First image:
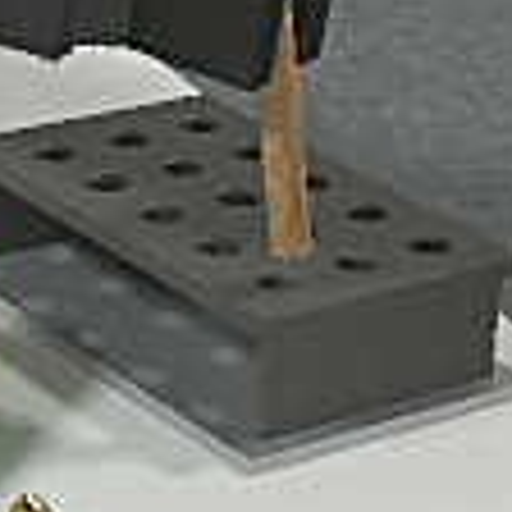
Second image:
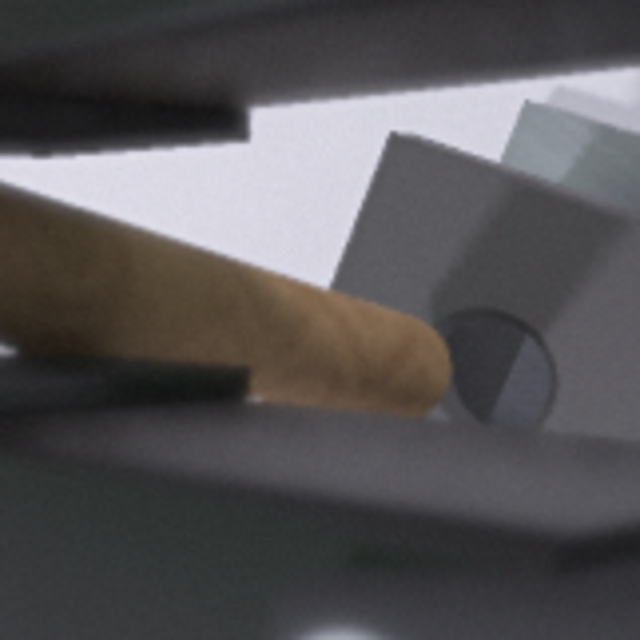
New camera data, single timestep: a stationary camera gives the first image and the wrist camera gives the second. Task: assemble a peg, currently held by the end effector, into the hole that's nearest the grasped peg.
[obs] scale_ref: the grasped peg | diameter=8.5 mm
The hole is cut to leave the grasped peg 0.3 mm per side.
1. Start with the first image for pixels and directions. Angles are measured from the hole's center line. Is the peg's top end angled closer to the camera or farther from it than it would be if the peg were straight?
It's angled closer to the camera.
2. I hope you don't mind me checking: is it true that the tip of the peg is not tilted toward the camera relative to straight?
Yes
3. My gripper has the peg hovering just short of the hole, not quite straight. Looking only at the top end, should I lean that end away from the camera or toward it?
Away from the camera.
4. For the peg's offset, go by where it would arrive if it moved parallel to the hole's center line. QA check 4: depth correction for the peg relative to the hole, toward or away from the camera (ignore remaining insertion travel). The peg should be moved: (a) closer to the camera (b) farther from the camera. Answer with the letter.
b
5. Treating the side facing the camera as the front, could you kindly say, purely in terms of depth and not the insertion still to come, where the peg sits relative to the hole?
In front of it
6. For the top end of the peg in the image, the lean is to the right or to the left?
left
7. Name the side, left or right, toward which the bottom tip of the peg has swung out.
right
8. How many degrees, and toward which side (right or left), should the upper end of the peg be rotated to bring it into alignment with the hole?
8.8° to the right
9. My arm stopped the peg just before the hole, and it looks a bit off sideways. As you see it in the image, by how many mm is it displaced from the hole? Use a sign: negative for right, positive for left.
-2.2 mm
